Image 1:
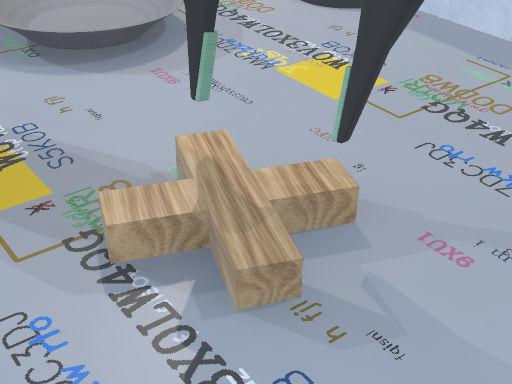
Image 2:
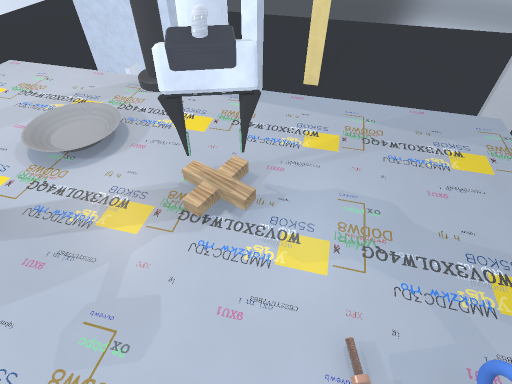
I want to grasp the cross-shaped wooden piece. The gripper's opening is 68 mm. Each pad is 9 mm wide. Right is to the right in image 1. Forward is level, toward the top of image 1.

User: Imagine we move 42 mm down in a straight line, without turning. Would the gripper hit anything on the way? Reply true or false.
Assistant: true
